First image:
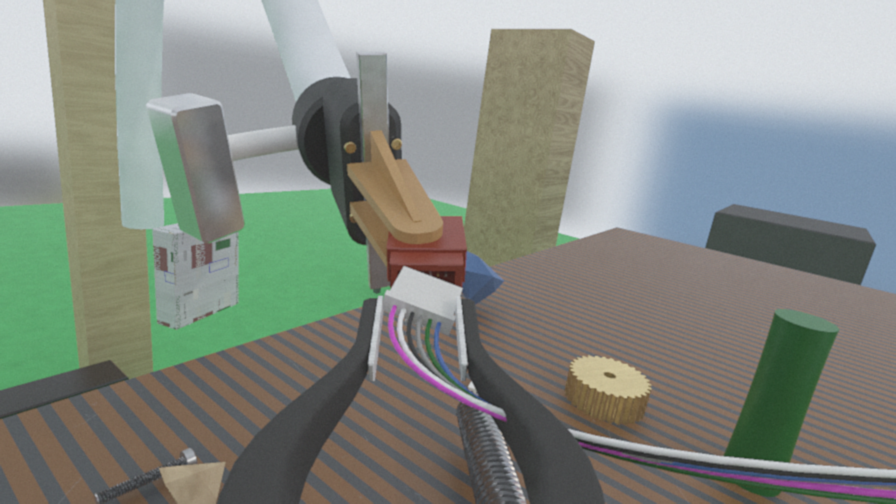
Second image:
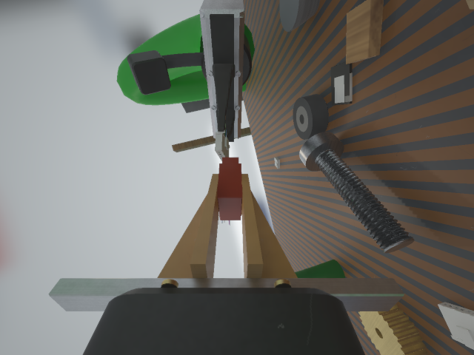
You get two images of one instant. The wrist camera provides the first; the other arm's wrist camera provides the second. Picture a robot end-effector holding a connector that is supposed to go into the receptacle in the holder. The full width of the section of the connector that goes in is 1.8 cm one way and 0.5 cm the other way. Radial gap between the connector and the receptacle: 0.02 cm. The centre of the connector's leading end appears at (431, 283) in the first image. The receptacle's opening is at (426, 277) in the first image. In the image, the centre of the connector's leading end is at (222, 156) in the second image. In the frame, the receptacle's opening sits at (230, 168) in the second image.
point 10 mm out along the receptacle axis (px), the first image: (426, 295)
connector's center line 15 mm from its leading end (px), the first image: (417, 314)
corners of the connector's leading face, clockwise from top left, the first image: (404, 265), (462, 287), (457, 300), (400, 278)
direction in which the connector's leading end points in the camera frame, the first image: [0.22, -0.49, 0.84]
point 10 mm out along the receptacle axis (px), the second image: (230, 158)
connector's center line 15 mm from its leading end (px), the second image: (222, 139)
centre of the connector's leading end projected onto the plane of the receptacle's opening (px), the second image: (221, 170)
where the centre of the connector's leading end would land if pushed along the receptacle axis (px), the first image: (430, 260)
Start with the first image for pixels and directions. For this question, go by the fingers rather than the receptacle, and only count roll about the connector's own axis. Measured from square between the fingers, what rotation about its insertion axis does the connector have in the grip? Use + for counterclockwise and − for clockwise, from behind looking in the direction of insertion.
-14°
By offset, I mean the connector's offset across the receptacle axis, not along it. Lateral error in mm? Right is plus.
1.4 mm
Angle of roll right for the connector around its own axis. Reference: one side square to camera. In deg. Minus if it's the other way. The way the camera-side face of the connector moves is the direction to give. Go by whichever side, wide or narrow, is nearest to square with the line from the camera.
-4
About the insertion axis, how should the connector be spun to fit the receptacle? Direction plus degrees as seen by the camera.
CCW 14°
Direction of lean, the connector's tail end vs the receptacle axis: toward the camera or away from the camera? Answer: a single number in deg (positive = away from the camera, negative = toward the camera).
0
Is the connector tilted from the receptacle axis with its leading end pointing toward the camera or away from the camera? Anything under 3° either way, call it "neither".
neither
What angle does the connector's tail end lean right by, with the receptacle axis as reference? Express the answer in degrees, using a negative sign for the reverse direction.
-15
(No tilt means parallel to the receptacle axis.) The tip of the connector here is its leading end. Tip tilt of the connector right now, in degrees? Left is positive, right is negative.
-15°
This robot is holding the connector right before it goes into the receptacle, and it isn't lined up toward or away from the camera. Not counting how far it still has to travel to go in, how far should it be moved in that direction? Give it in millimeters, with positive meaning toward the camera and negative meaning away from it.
-6.4 mm
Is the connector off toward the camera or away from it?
toward
